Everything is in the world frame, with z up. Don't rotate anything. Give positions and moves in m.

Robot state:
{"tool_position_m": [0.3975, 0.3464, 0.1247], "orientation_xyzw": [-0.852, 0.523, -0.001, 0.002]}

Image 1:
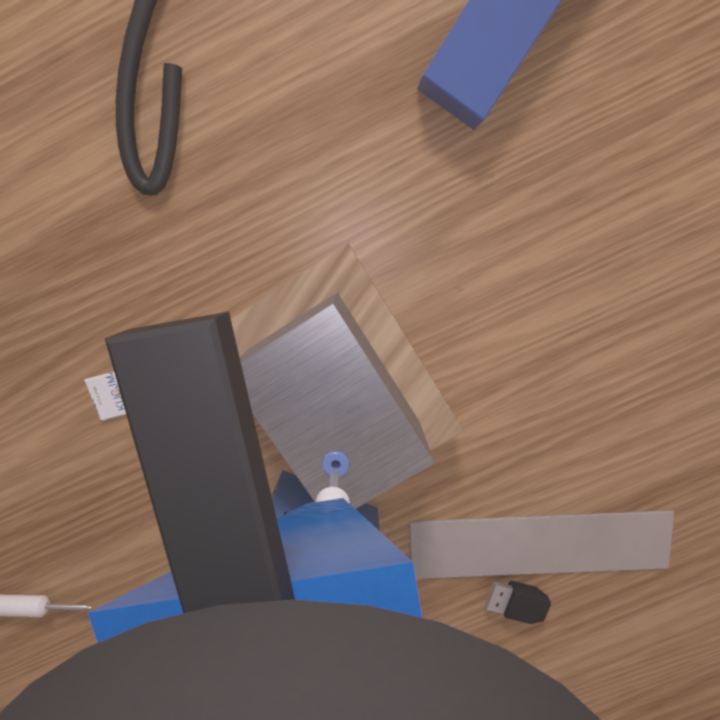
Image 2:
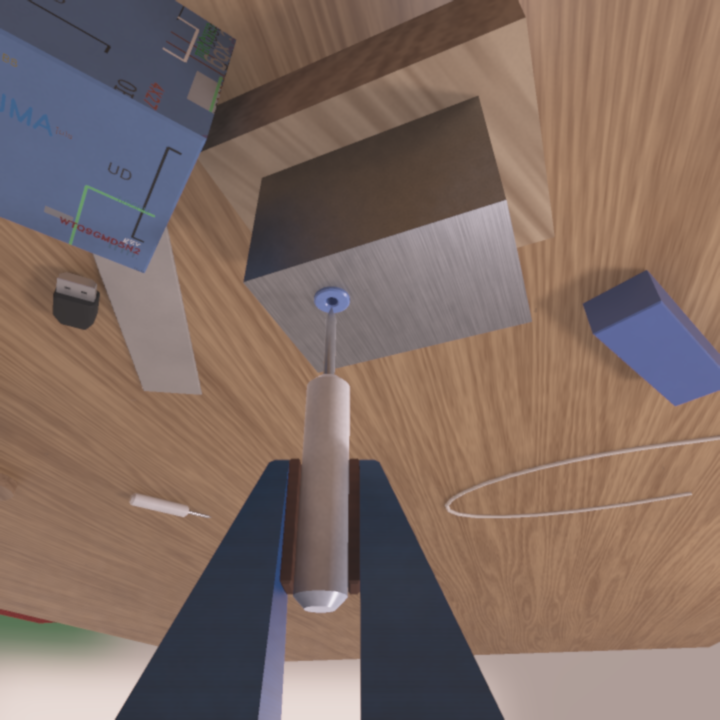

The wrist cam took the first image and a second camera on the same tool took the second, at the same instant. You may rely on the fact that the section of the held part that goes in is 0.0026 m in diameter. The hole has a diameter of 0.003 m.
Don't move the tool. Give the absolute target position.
[0.3975, 0.3464, 0.1247]
